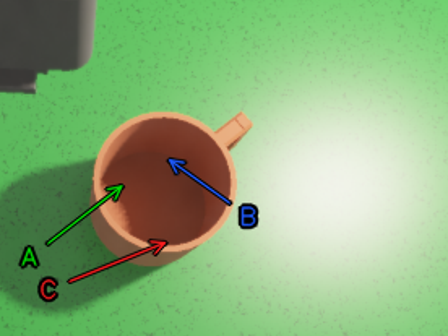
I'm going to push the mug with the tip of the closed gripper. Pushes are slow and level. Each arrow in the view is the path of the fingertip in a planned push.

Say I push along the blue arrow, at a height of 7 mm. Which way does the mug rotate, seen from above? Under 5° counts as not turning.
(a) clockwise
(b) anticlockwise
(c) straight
b
